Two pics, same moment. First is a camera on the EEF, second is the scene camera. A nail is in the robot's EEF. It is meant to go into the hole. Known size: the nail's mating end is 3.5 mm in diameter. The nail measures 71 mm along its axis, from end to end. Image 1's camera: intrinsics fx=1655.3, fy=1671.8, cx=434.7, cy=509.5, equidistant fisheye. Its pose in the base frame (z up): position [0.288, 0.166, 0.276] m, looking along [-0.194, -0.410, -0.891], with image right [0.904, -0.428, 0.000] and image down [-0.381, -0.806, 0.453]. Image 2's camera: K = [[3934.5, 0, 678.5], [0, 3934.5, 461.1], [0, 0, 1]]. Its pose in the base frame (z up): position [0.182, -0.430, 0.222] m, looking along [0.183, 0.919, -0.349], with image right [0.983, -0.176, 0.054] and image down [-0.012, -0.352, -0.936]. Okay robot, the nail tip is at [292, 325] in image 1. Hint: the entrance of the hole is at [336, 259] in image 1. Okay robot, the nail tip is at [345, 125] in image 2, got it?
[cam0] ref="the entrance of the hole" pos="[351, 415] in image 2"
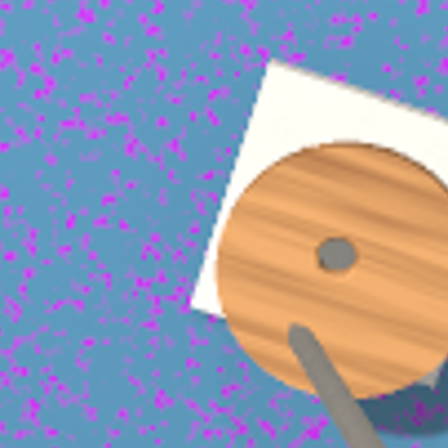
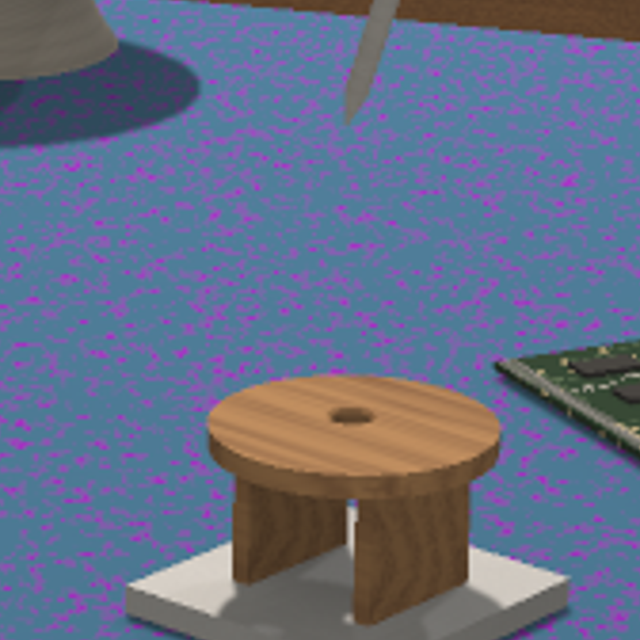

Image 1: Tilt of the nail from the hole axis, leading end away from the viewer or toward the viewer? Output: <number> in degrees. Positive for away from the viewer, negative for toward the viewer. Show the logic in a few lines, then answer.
Leading end at [292, 325]
30 mm back along its center line: [344, 409]
If it were straight, that would be at [271, 417]
The difference has a component of 17.3 px toward the viewer
At about 7.93 px/mm, that's 17.3 / 7.93 = 2.2 mm
Its back end leans asin(2.2 / 30) = 4° that way, so its leading end points away from the viewer
Answer: 4
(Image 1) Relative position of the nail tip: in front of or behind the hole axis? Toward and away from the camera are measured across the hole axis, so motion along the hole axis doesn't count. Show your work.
Image 1: leading end at [292, 325], hole at [336, 259]
Image 2: leading end at [345, 125], hole at [351, 415]
Let g be the gap along the axis, d the offset away from image 1's camera, and s the offset to the right in image 1
s ≈ -4.5 mm
In image 1 it looks 9.5 mm out along the axis: 0.32 g + 0.95 d + 0.03 s = 9.5
In image 2 it looks 40.9 mm out along the axis: 0.94 g - 0.29 d - 0.18 s = 40.9
Solving: g = 41.5 mm, d = -3.8 mm
Answer: in front
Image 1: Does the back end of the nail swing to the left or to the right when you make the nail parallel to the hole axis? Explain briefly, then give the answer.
Leading end at [292, 325]
30 mm back along its center line: [344, 409]
If it were straight, that would be at [271, 417]
The difference has a component of 69.4 px to the right
At about 8.59 px/mm, that's 69.4 / 8.59 = 8.1 mm
Its back end leans asin(8.1 / 30) = 16° that way, so its leading end points to the left
Answer: left
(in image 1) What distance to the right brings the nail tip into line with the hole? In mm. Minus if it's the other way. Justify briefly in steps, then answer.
Leading end at [292, 325], hole at [336, 259]
Gap along the axis ≈ 41.5 mm
Pushed straight in, it lands at [313, 230]
Its miss has a component of 28.5 px to the left
Scale that way ≈ 6.39 px/mm
Offset = 28.5 / 6.39 = 4.5 mm
Answer: 4.5
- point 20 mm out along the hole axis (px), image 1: [329, 302]
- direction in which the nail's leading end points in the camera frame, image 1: [-0.28, -0.42, 0.86]
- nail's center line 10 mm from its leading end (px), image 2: [366, 61]
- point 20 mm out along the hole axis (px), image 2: [354, 283]
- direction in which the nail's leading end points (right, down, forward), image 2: [-0.32, 0.86, 0.38]
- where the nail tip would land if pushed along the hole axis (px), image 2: [338, 402]
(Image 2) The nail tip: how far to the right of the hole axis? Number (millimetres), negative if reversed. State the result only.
-1.8
